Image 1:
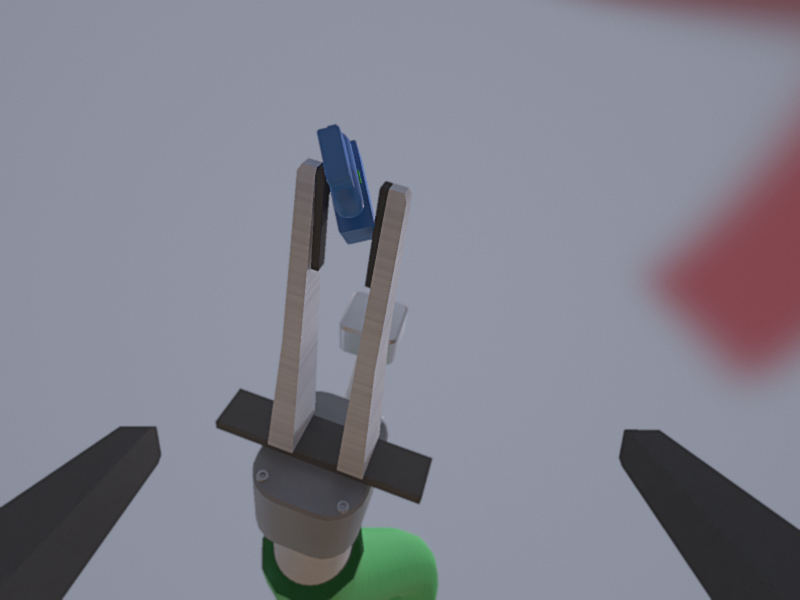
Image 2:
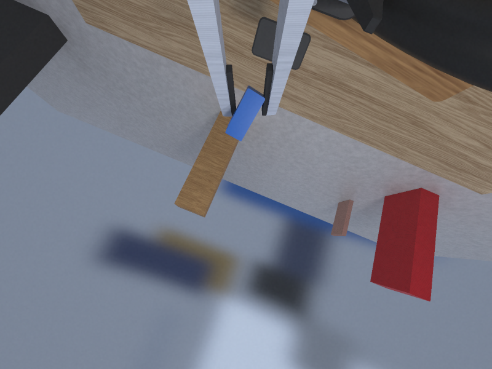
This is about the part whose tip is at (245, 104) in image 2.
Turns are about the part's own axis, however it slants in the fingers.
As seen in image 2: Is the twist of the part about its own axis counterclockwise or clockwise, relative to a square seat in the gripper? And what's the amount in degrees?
31.1 degrees clockwise

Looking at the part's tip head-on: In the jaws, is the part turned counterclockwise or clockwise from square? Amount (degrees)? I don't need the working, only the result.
31.1 degrees counterclockwise

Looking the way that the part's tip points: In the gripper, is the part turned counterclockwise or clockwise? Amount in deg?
31.1 degrees clockwise

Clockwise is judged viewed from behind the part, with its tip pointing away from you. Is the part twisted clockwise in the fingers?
yes
